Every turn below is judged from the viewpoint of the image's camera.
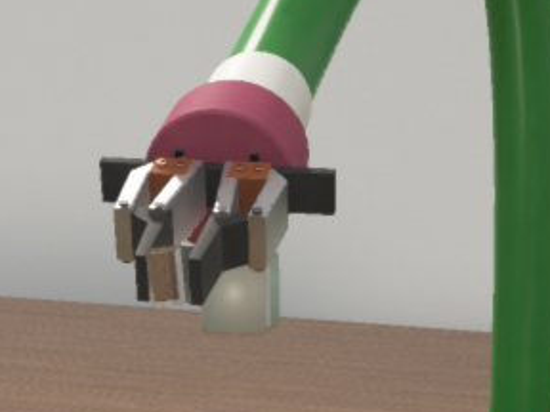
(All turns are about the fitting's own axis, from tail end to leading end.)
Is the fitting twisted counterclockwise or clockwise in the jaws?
Counterclockwise
